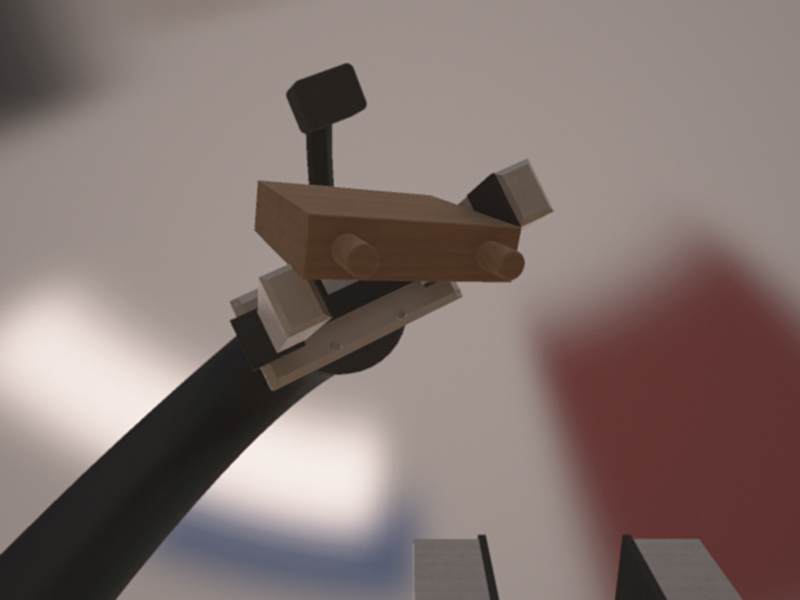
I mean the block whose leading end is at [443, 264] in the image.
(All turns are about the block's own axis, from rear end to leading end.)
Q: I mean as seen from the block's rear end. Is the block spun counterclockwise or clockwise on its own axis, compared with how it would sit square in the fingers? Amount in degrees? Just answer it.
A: Counterclockwise, 26°
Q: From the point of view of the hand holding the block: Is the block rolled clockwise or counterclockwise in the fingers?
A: Counterclockwise
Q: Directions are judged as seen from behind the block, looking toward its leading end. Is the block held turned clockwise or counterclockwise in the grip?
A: Counterclockwise
